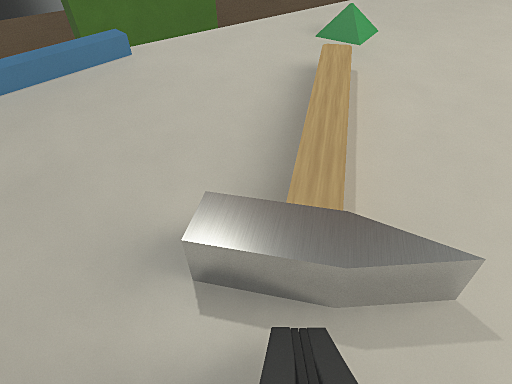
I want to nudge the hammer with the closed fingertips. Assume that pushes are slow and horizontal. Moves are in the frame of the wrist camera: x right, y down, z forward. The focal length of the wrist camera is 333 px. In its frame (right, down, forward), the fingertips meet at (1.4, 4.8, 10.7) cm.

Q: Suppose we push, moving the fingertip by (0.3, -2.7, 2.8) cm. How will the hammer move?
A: It slides along with almost no turn.
